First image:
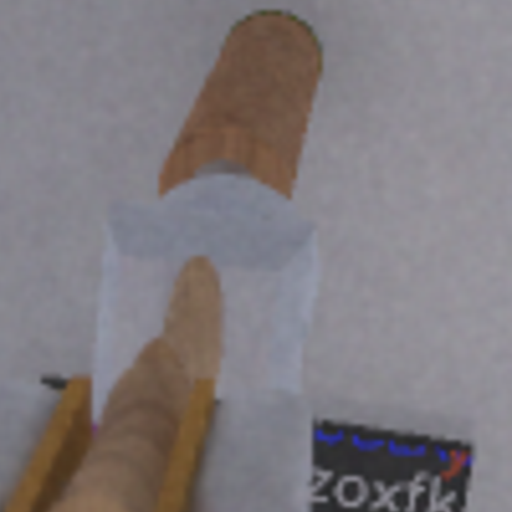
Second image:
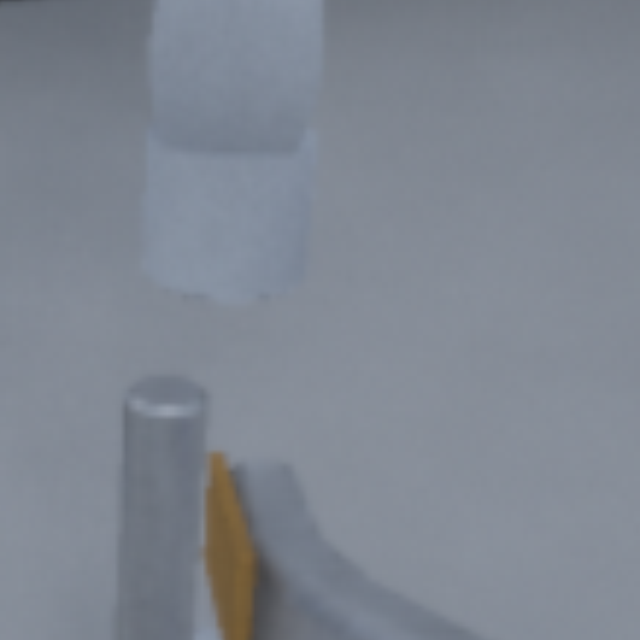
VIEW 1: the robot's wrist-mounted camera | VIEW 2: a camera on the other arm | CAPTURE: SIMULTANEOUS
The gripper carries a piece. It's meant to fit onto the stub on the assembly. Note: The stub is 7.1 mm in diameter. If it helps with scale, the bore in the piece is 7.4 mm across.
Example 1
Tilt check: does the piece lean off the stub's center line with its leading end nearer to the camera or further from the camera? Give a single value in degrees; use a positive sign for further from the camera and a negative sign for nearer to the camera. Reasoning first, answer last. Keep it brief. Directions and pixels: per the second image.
If it were straight, the piece would be seen about 66° from end-on
It's seen about 69° from end-on
Its rear end leans 69 - 66 = 3° further from the camera, so its leading end points nearer to the camera
Answer: -3

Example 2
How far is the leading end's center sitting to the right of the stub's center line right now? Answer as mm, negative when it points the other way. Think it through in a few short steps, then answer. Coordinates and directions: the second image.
Leading end at (223, 271), stub at (167, 390)
Gap along the axis ≈ 7.7 mm
Pushed straight on, it lands at (218, 352)
Its miss has a component of 48.7 px to the right
Scale that way ≈ 11.71 px/mm
Offset = 48.7 / 11.71 = 4.2 mm
Answer: +4.2

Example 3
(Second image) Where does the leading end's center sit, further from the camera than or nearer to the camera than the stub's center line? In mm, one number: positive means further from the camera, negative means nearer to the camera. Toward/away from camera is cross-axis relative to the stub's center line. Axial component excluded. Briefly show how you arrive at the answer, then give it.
The second image: leading end at (223, 271), stub at (167, 390)
The first image: leading end at (223, 269), stub at (169, 343)
Let g be the gap along the axis, d the offset away from the second image's camera, and s the offset to the right in the second image
s ≈ 4.2 mm
In the second image it looks 10.4 mm out along the axis: 0.88 g + 0.47 d - 0.01 s = 10.4
In the first image it looks -6.3 mm out along the axis: 0.25 g - 0.93 d - 0.27 s = -6.3
Solving: g = 7.8 mm, d = 7.6 mm
Answer: +7.6

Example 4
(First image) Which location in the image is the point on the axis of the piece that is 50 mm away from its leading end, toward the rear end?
(162, 416)

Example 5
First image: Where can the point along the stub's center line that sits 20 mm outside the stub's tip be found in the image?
(144, 411)

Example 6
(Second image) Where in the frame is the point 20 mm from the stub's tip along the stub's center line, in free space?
(179, 166)

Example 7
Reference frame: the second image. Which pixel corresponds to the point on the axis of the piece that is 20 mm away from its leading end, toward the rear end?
(238, 39)

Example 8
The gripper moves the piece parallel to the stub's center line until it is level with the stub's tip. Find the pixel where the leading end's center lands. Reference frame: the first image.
(230, 248)

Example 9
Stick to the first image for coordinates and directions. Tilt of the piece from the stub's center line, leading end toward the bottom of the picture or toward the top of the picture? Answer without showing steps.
down

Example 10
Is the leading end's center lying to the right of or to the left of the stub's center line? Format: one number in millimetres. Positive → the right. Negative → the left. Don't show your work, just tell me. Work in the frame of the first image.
+4.7

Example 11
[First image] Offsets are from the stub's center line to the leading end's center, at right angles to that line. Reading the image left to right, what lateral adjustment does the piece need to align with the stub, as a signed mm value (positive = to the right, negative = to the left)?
-4.7 mm
